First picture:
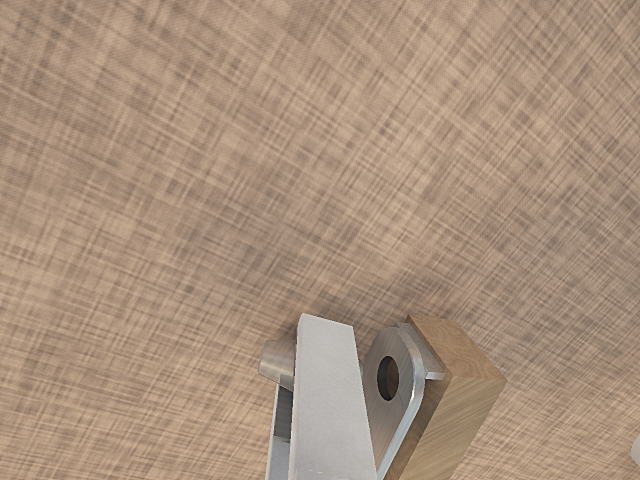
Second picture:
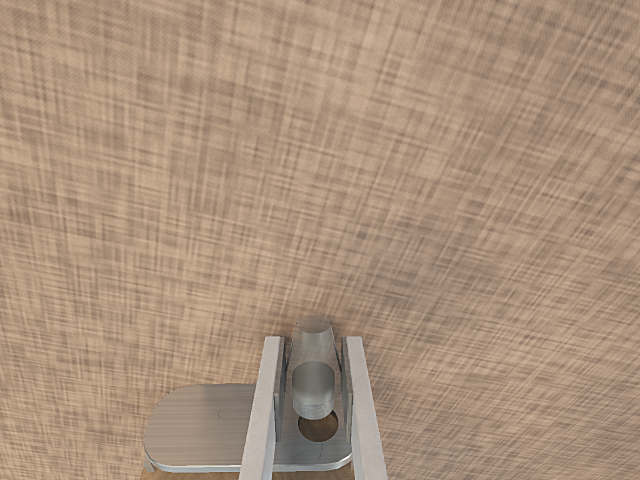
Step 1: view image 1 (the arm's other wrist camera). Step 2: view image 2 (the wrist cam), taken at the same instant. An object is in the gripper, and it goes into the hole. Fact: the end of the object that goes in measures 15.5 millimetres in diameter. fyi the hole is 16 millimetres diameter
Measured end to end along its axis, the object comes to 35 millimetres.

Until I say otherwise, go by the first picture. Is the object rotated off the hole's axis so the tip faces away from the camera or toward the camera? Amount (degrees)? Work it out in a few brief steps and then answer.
If it were straight, the object would be seen about 64° from end-on
It's seen about 73° from end-on
Its back end leans 73 - 64 = 9° away from the camera, so its tip points toward the camera
=> toward, 9 deg
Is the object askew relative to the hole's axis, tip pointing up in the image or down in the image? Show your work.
Tip at x=355, y=380
30 mm back along its center line: x=275, y=360
If it were straight, that would be at x=275, y=374
The difference has a component of 14.6 px up in the image
At about 3.01 px/mm, that's 14.6 / 3.01 = 4.9 mm
Its back end leans asin(4.9 / 30) = 9° that way, so its tip points down in the image
=> down
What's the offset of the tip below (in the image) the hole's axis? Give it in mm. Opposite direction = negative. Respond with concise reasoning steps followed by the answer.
Tip at x=355, y=380, hole at x=387, y=378
Gap along the axis ≈ 12.7 mm
Pushed straight in, it lands at x=386, y=382
Its miss has a component of 4.6 px down in the image
Scale that way ≈ 2.82 px/mm
Offset = 4.6 / 2.82 = 1.6 mm
=> +1.6
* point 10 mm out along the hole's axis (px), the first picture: x=363, y=376
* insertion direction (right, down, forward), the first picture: [0.94, 0.17, 0.31]
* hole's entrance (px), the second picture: x=318, y=422
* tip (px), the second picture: x=313, y=404
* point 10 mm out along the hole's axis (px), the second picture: x=318, y=407
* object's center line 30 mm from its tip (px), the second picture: x=313, y=336
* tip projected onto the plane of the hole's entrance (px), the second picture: x=313, y=423
